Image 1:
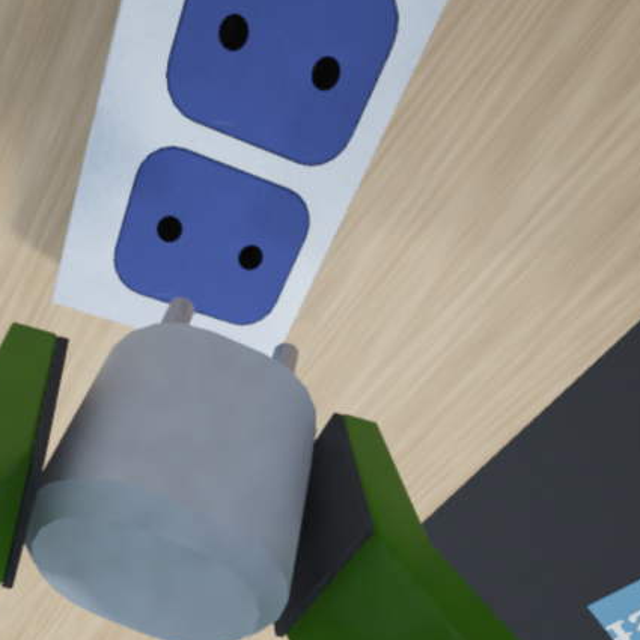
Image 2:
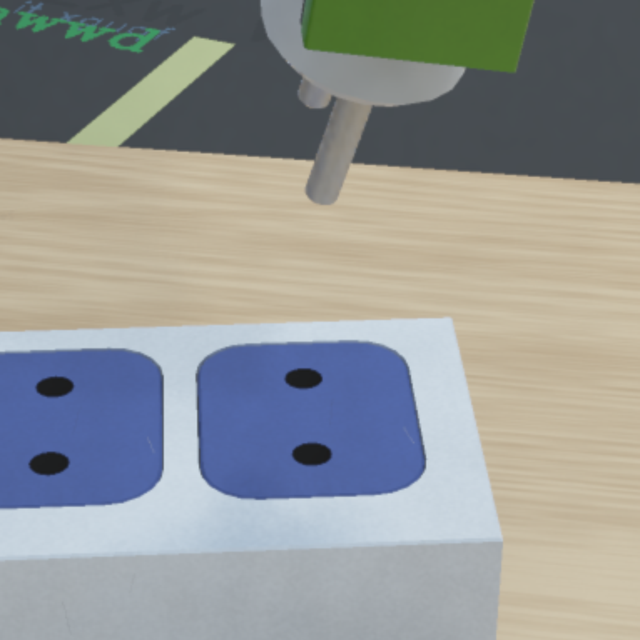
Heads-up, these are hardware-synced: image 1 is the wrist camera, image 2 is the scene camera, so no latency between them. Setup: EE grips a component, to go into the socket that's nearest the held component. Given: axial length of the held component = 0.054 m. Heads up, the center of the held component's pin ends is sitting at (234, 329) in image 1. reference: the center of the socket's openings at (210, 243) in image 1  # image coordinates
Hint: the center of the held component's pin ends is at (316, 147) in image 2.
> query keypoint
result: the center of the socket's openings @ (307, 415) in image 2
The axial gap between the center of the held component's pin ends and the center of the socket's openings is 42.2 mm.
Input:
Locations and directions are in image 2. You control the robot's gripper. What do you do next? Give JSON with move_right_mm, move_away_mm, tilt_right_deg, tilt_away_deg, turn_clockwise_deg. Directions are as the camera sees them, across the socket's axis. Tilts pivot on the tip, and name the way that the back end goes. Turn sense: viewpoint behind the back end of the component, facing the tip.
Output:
{"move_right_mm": -1.1, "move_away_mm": -0.6, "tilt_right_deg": -15, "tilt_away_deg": 13, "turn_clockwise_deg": 1}
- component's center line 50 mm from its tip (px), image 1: (152, 562)
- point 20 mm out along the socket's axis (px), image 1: (220, 276)
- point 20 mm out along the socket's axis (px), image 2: (307, 294)
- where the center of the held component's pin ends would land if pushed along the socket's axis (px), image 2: (315, 413)
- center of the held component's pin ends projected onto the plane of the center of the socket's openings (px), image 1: (211, 249)
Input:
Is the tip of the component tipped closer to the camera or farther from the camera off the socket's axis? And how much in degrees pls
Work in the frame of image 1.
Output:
closer, 3 degrees
